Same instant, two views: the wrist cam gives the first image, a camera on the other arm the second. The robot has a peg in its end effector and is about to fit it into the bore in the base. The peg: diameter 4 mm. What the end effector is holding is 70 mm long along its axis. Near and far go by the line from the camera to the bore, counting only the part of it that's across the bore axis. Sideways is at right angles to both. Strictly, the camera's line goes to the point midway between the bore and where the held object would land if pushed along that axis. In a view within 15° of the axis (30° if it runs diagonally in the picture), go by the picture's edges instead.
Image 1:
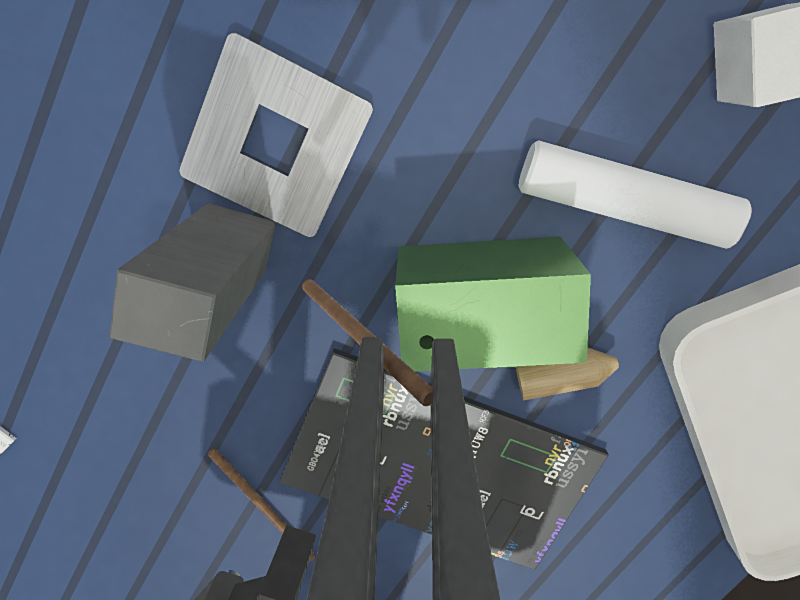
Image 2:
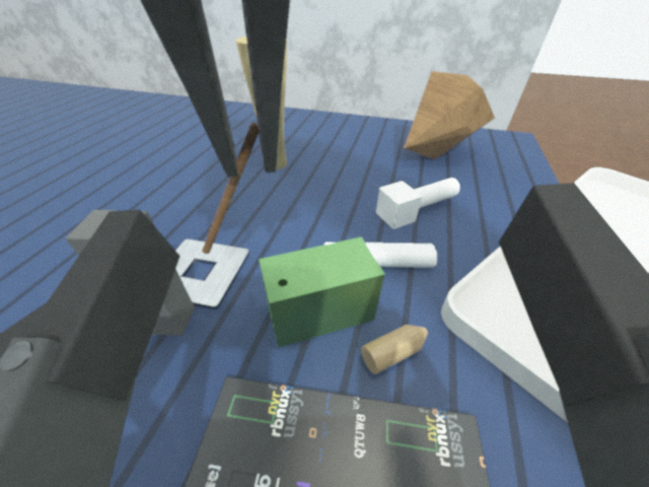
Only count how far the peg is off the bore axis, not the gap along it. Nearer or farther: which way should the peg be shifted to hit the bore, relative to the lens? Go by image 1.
Farther

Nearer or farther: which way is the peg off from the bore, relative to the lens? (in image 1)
Nearer

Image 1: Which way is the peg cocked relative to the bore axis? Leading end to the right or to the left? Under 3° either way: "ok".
left

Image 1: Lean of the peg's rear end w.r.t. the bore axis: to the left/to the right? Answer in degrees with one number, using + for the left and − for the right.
-29.0

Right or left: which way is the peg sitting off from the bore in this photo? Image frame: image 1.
left
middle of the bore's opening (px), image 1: [427, 342]
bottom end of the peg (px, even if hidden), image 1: [308, 285]
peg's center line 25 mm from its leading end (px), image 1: [341, 316]
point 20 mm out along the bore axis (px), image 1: [428, 372]
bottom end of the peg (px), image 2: [205, 252]
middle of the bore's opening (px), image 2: [282, 282]
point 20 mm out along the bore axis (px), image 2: [278, 253]
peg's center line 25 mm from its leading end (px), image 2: [220, 214]
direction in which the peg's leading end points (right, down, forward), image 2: [-0.48, 0.70, 0.53]
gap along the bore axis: 8 mm
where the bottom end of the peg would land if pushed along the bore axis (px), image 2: [209, 263]
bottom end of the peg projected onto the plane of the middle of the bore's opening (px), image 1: [312, 275]
